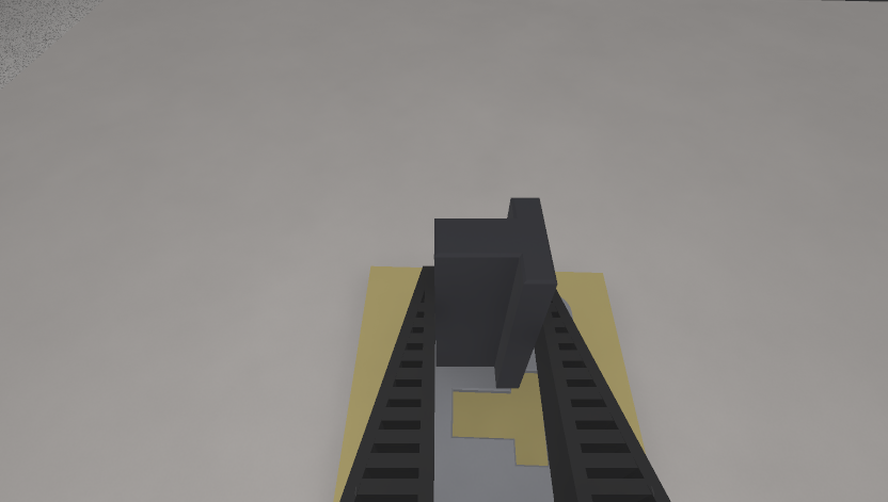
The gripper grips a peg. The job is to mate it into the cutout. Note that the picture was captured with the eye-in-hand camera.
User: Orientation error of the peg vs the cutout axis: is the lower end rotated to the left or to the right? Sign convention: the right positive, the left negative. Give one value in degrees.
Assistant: 1
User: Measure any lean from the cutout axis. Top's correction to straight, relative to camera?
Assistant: 2° toward the camera.
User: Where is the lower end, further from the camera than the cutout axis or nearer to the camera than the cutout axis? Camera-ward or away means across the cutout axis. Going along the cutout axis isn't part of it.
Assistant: Further
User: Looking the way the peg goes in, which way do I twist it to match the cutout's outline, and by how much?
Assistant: Clockwise, 2°
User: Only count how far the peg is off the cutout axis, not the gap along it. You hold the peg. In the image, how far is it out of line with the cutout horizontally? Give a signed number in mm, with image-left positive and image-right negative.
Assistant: +13.8 mm
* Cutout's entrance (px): (498, 413)
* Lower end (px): (475, 350)
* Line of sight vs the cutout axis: 18 degrees
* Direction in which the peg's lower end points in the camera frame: [0.00, 0.63, 0.77]
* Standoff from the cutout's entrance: 3.5 mm
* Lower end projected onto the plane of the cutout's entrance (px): (474, 354)
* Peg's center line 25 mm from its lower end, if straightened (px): (480, 319)
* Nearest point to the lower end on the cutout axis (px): (499, 410)
